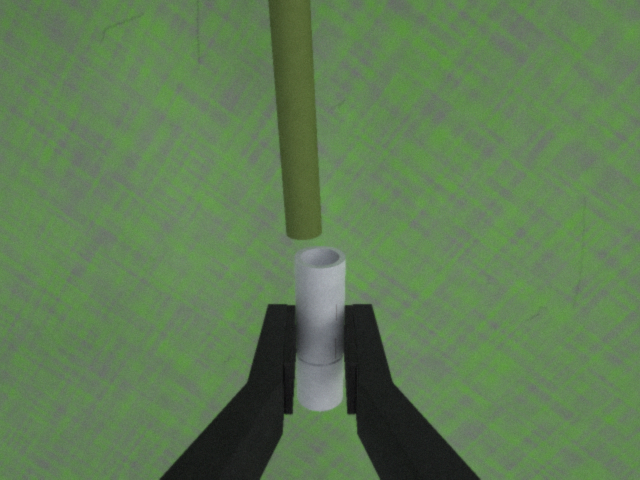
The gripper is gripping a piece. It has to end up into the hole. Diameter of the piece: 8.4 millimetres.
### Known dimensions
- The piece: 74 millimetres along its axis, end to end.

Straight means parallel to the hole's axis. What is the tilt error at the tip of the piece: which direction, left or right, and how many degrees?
Right, 2.8°

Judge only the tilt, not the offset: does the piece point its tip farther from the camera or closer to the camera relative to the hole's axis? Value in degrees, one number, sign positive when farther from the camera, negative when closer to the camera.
-0.2

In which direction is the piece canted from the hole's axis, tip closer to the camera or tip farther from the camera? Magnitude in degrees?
closer, 0.2°

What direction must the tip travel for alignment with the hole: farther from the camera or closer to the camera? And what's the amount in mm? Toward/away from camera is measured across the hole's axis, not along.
closer, 4.1 mm

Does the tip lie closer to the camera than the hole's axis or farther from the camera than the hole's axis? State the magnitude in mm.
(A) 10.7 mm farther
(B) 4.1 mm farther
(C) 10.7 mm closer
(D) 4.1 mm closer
B

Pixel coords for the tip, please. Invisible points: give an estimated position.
(304, 232)

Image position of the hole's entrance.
(320, 256)

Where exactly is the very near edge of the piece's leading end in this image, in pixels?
(304, 239)

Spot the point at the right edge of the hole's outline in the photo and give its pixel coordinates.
(339, 256)

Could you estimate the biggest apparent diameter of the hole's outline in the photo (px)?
39 px

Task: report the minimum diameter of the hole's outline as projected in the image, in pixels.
17 px

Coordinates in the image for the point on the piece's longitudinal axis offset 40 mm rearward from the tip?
(292, 57)

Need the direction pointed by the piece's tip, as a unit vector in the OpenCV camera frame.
[0.05, 0.91, 0.41]

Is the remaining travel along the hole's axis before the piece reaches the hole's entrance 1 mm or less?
no

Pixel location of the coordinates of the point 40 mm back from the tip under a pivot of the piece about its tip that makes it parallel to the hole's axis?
(302, 56)
